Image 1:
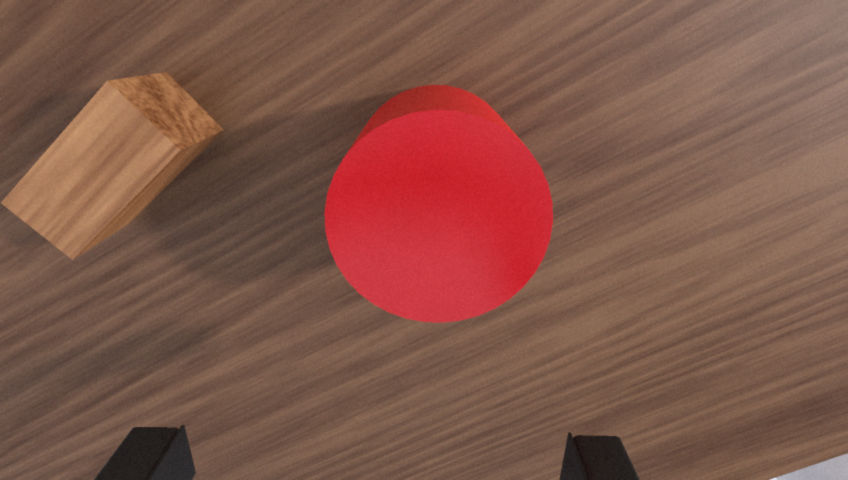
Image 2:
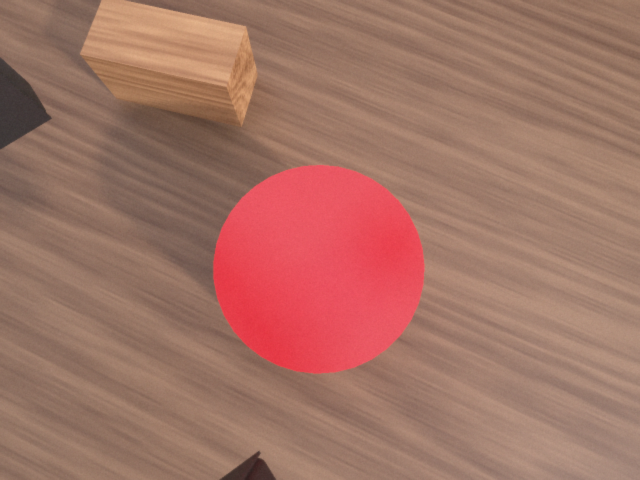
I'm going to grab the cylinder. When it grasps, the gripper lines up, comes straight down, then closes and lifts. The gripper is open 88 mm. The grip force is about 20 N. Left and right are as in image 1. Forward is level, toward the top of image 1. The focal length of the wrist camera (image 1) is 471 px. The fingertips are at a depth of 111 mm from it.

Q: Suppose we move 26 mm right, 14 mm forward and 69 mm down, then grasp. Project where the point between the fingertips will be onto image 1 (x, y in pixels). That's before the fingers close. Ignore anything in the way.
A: (467, 268)

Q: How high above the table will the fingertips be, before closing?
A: 33 mm

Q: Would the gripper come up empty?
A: Yes
